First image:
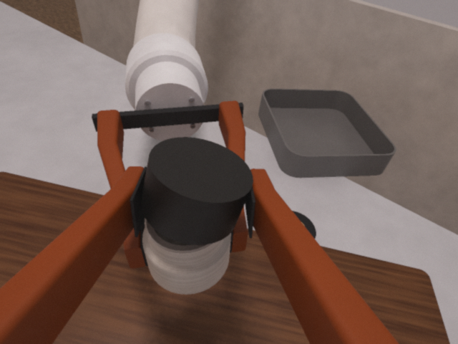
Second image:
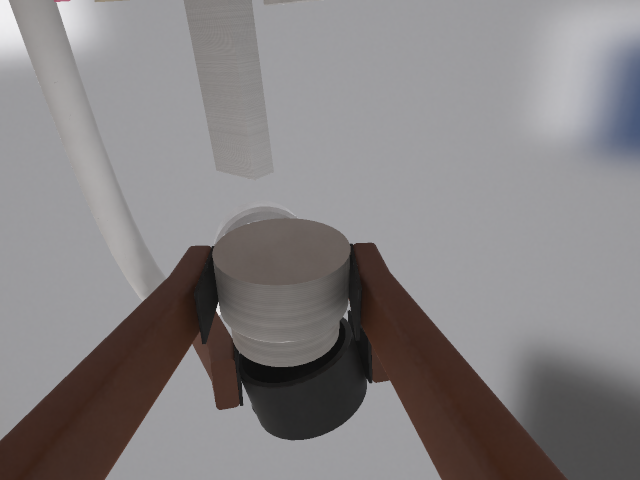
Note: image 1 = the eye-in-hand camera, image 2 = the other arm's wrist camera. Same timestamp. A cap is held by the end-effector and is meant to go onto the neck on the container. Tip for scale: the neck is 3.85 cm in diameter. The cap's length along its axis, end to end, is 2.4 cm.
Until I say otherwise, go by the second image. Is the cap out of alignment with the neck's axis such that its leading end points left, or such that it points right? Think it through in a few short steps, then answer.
Leading end at (293, 344)
20 mm back along its center line: (308, 385)
If it were straight, that would be at (295, 383)
The difference has a component of 13.5 px right
At about 2.57 px/mm, that's 13.5 / 2.57 = 5.3 mm
Its back end leans asin(5.3 / 20) = 15° that way, so its leading end points left
So: Left

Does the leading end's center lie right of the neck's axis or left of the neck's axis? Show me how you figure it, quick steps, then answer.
Leading end at (293, 344), neck at (286, 330)
Gap along the axis ≈ 7.2 mm
Pushed straight on, it lands at (292, 329)
Its miss has a component of 6.8 px right
Scale that way ≈ 2.76 px/mm
Offset = 6.8 / 2.76 = 2.5 mm
So: Right

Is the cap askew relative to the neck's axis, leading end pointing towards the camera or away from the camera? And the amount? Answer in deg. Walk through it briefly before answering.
Leading end at (293, 344)
20 mm back along its center line: (308, 385)
If it were straight, that would be at (295, 383)
The difference has a component of 4.5 px towards the camera
At about 1.95 px/mm, that's 4.5 / 1.95 = 2.3 mm
Its back end leans asin(2.3 / 20) = 7° that way, so its leading end points away from the camera
So: 7 degrees away
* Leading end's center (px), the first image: (190, 207)
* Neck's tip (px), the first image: (185, 216)
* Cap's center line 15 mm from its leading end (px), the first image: (197, 182)
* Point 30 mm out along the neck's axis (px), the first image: (182, 171)
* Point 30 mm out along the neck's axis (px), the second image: (289, 389)
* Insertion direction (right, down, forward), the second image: [0.00, -0.88, -0.47]
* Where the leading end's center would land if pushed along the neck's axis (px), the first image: (191, 216)
